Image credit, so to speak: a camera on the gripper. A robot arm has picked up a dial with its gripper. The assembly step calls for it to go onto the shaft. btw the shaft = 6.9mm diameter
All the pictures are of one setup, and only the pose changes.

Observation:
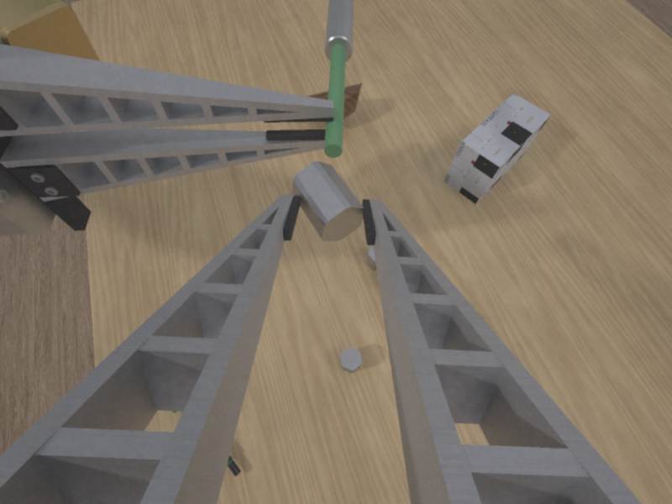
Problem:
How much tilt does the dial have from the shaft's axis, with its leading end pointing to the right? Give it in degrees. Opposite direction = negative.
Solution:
-32
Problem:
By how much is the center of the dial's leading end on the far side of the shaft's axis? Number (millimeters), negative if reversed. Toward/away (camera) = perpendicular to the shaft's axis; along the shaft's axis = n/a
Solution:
2.0
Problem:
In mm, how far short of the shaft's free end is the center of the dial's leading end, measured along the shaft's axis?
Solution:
13.2 mm

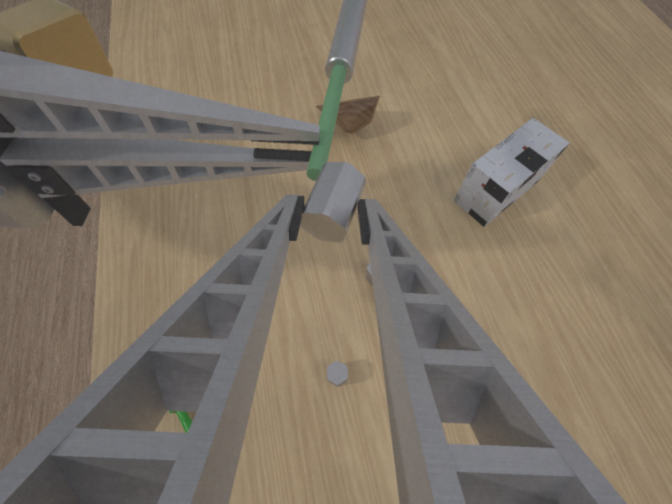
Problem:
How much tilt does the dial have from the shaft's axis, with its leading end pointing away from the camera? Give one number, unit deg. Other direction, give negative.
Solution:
-4
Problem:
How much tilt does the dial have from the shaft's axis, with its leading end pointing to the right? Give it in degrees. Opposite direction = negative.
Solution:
10
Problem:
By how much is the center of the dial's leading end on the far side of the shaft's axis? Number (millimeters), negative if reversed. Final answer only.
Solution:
-5.1
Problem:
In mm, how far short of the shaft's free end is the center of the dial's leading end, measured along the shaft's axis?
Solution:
2.9 mm

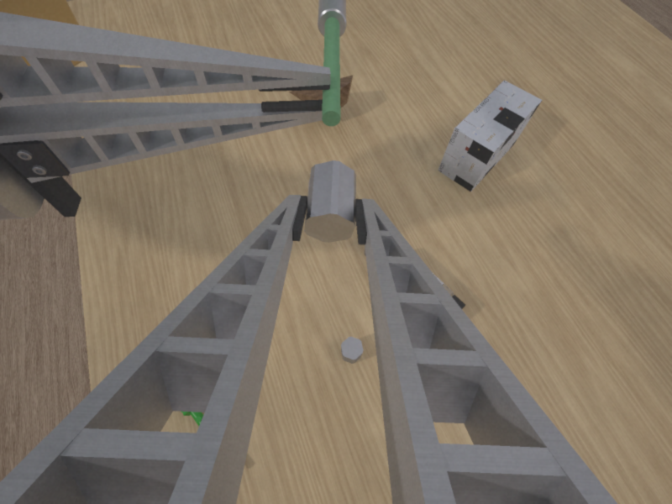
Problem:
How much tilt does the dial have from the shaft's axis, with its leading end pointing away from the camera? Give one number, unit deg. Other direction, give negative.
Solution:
-1
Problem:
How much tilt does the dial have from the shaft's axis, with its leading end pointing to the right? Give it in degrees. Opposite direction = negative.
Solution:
2
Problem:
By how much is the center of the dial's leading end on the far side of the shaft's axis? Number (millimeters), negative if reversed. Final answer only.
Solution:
9.7
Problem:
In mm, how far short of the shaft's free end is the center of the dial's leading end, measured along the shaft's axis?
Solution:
19.5 mm

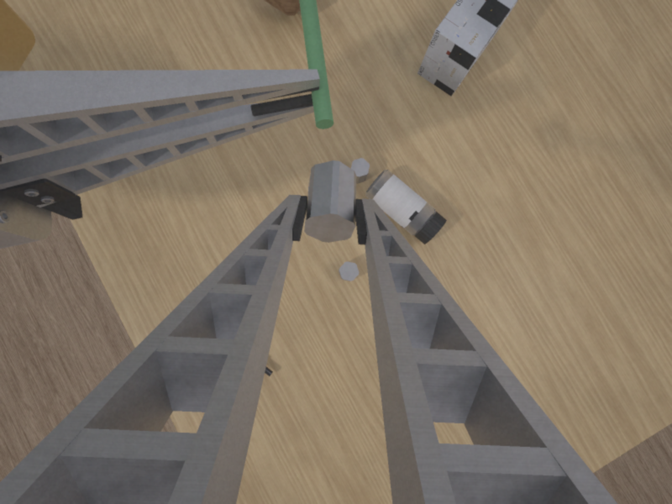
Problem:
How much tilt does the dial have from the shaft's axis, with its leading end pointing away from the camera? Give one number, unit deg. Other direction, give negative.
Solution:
20
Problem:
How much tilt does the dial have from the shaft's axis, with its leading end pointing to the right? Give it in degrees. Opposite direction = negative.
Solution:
8
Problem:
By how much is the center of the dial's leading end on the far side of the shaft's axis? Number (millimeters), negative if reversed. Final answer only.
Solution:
-1.2
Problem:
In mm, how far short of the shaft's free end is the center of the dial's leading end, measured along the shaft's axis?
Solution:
21.8 mm

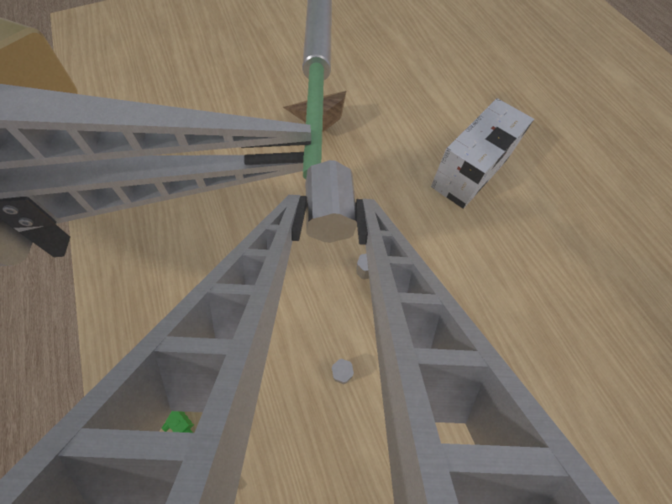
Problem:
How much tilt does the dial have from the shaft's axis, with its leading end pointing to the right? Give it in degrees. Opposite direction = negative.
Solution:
-3
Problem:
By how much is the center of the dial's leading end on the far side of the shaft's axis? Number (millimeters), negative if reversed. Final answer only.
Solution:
-2.6
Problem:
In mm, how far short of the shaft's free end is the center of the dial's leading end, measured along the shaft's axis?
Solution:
2.8 mm

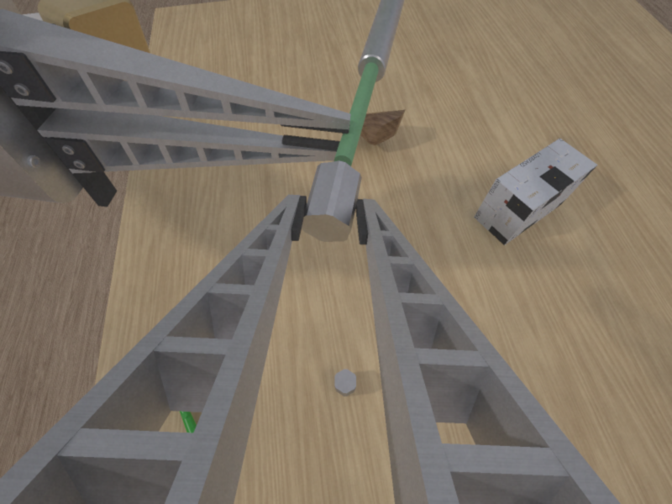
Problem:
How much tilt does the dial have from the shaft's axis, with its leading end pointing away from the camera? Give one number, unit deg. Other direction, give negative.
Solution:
-4
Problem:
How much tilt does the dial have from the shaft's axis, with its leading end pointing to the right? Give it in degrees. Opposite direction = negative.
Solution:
-3
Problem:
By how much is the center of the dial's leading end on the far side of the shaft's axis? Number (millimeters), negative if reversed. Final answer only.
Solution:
0.1
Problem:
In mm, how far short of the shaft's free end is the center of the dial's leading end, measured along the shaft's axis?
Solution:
7.6 mm

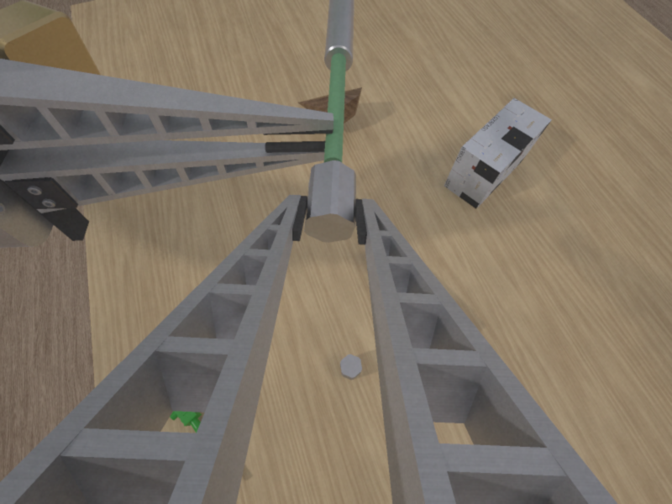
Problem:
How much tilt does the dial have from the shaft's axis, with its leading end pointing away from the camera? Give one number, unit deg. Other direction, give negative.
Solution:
0
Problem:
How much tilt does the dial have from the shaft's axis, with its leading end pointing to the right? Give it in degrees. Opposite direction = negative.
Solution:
0
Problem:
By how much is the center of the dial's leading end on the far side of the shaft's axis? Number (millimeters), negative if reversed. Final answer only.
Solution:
0.0
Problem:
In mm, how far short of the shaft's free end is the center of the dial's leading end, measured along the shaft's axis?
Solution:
6.4 mm

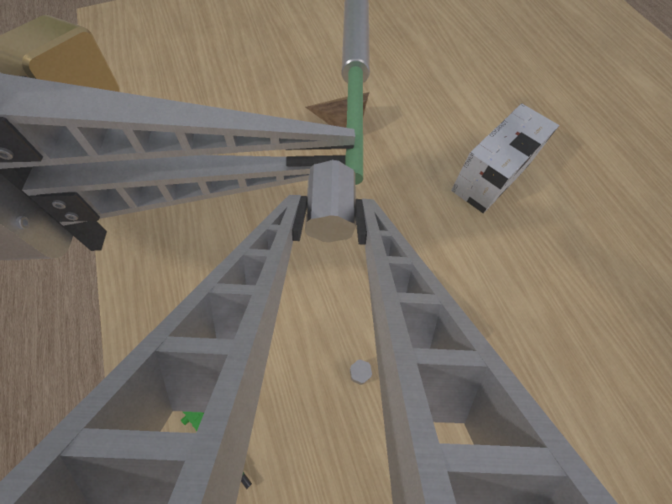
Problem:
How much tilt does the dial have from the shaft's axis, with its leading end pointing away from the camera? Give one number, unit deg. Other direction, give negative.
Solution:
-2
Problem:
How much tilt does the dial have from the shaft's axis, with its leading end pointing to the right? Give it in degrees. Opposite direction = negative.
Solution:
-1
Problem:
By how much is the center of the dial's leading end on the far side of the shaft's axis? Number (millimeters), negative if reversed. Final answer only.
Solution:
-4.5
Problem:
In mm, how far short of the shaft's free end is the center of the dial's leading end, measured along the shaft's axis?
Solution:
3.0 mm
